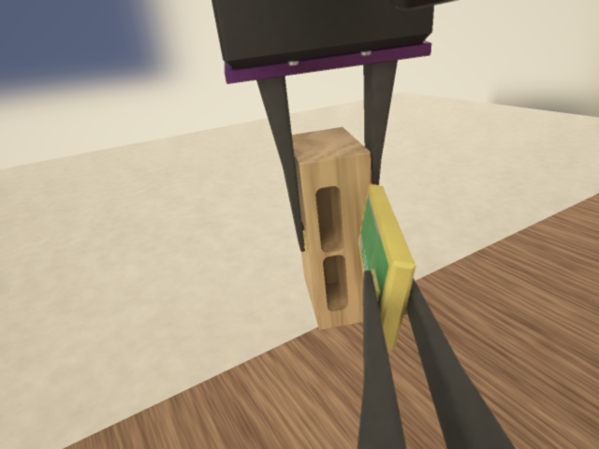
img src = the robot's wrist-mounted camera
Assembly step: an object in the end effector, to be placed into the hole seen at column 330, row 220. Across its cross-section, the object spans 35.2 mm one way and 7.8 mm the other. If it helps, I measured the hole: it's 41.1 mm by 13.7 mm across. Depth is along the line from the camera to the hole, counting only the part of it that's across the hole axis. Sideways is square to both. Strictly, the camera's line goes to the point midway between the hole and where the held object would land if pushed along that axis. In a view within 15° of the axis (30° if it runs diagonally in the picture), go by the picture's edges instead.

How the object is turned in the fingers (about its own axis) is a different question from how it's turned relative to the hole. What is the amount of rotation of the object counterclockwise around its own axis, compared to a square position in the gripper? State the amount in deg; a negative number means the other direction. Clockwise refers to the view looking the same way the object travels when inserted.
-7
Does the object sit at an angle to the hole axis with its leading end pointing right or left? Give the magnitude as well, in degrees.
right, 9°
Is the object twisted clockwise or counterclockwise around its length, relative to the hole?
clockwise
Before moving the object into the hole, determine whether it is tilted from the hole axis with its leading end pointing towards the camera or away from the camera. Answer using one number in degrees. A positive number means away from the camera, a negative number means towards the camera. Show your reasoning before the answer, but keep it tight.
If it were straight, the object would be seen about 31° from end-on
It's seen about 21° from end-on
Its back end leans 31 - 21 = 10° towards the camera, so its leading end points away from the camera
Answer: 10
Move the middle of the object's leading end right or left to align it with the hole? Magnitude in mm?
left, 20.5 mm
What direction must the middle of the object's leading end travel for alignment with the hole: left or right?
left
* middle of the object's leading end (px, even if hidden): (370, 214)
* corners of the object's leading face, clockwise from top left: (370, 185), (380, 187), (369, 242), (360, 240)
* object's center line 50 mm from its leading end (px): (380, 254)
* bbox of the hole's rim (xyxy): [314, 184, 344, 253]
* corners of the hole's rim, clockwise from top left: (314, 188), (339, 184), (344, 249), (321, 253)
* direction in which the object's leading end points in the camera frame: [0.07, -0.37, 0.93]
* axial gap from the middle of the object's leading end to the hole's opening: 6.2 mm
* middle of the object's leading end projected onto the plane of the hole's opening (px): (366, 210)
